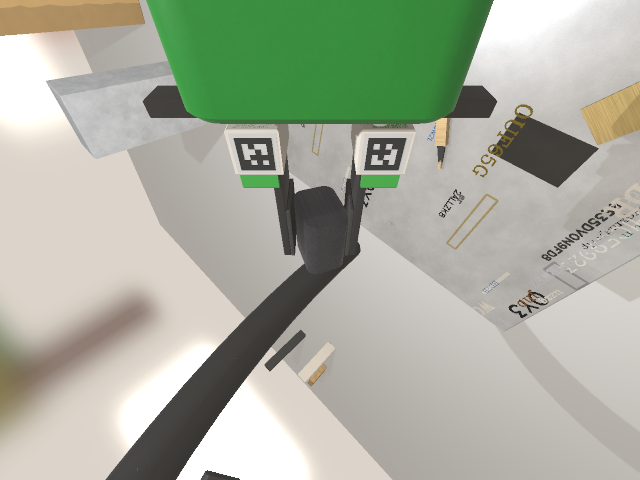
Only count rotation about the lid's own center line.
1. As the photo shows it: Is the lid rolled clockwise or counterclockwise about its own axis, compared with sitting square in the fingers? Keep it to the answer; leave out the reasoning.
counterclockwise

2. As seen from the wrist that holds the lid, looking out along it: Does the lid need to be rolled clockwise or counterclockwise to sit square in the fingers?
clockwise
